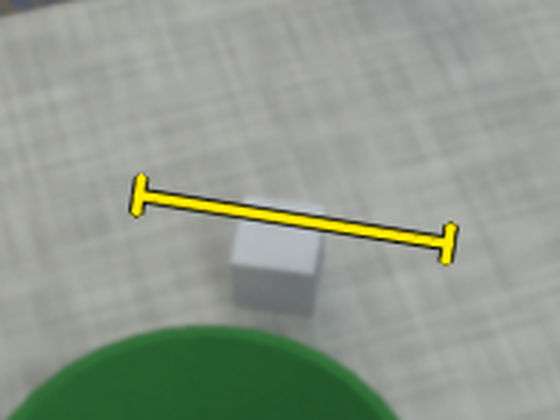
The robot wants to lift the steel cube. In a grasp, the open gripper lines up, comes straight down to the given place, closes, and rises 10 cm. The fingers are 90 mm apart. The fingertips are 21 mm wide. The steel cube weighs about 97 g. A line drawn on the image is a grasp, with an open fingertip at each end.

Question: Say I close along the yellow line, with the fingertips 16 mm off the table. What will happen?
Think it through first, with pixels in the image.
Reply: Open fingertips: (138, 195) and (448, 243)
Way in: clear.
The fingers overlap it by 7 mm from their tips.
Width at the pads: 22 mm
Once gripped, the pads press on it head-on.
Weight: about 97 g
Center of mass: (279, 257), 7 mm horizontally from the middle of where it's gripped
The pads can hold that.
Answer: It's held firmly, and lifts cleanly.
